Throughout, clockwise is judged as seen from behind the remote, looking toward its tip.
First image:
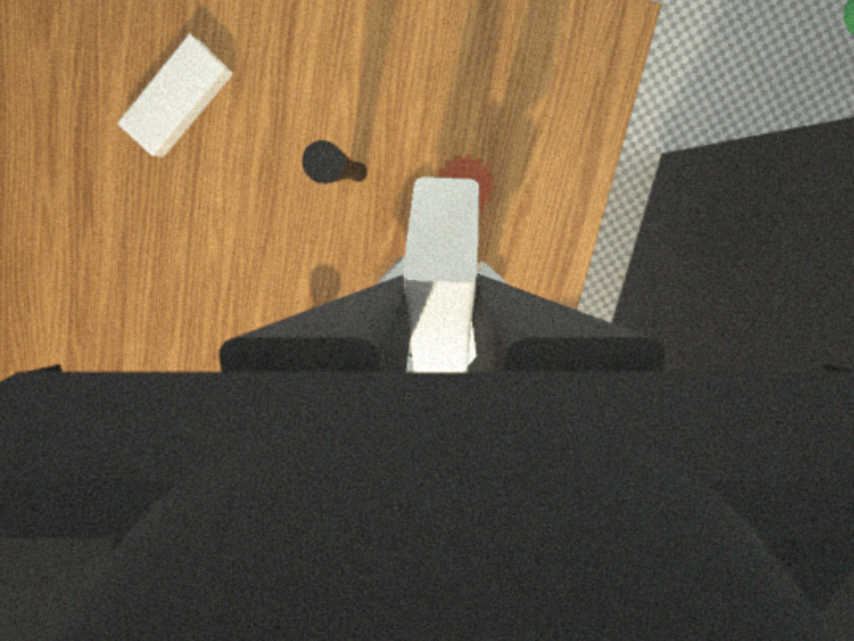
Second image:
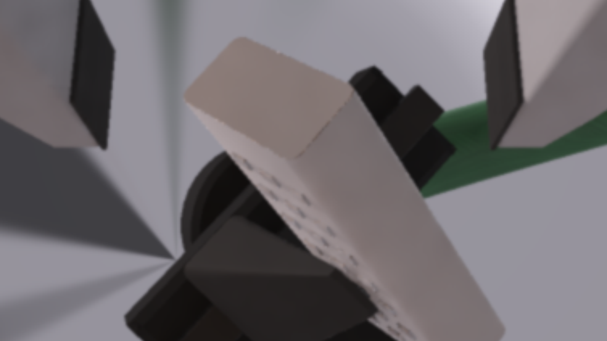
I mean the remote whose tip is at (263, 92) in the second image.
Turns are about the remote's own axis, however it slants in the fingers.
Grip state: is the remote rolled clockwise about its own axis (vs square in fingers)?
yes
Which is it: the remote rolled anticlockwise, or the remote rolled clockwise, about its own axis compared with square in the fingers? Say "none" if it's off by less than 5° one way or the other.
none
